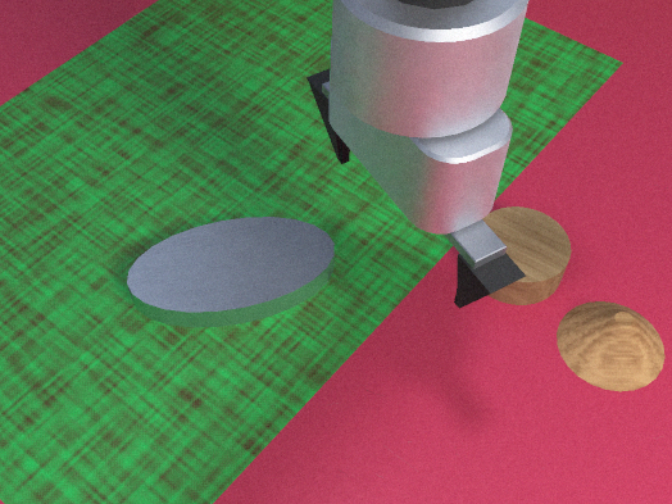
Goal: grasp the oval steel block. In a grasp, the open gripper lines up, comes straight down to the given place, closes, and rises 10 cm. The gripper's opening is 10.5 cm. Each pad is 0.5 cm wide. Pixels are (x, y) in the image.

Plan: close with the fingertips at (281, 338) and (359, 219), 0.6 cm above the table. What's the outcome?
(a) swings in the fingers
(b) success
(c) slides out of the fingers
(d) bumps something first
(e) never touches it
c
